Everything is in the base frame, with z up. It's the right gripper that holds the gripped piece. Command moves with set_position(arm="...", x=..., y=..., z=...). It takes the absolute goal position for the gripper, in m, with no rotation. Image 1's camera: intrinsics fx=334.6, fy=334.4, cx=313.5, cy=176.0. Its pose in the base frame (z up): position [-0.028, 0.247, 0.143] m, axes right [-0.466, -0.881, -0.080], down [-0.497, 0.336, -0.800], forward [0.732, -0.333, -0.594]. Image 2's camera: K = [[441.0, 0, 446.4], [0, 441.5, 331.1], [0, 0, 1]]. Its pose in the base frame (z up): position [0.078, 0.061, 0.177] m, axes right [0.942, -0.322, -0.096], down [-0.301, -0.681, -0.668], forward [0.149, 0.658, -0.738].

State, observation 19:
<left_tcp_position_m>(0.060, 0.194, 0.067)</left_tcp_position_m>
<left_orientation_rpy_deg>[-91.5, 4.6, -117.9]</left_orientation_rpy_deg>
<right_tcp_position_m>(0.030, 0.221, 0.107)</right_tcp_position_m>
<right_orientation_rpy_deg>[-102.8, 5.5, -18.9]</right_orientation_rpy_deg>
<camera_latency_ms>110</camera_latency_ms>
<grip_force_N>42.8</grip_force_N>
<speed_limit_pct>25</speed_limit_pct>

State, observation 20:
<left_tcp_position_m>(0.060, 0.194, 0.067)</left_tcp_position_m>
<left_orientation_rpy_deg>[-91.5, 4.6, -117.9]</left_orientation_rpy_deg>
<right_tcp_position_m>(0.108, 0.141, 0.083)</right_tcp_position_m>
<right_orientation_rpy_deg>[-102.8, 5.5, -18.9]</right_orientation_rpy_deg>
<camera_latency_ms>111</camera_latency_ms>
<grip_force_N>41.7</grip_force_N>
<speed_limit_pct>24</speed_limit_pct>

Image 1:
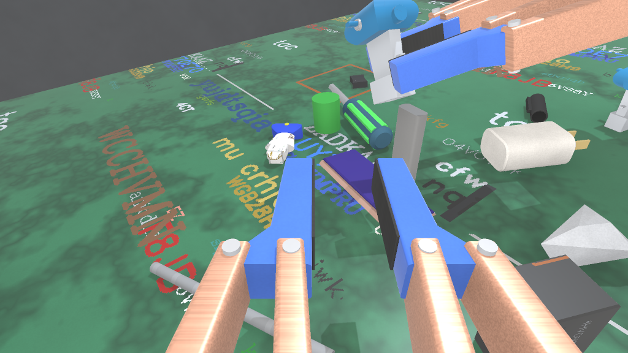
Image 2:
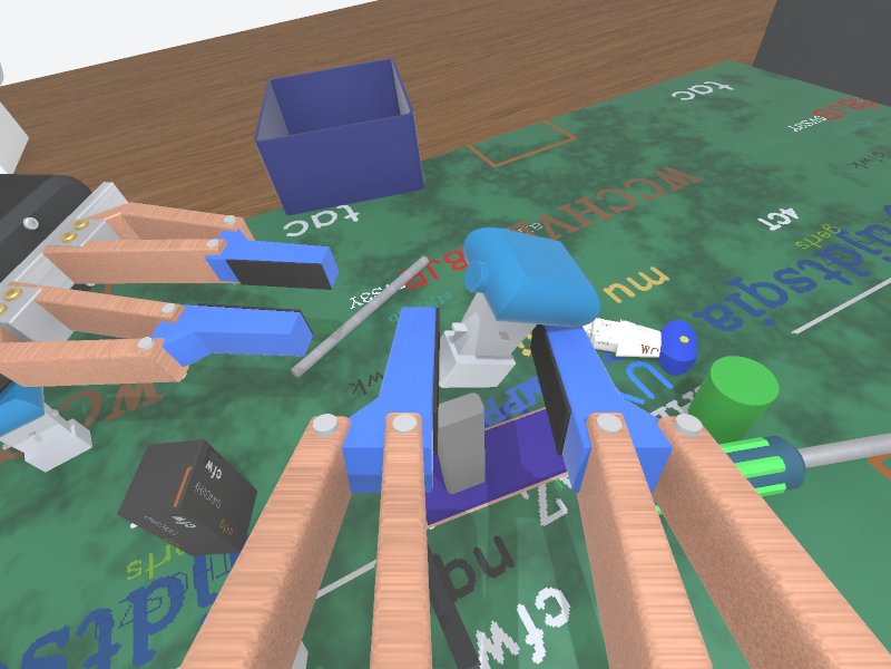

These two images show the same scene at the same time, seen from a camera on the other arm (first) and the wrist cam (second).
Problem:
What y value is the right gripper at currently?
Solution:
0.141
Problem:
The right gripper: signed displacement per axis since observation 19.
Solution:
(0.078, -0.080, -0.024)
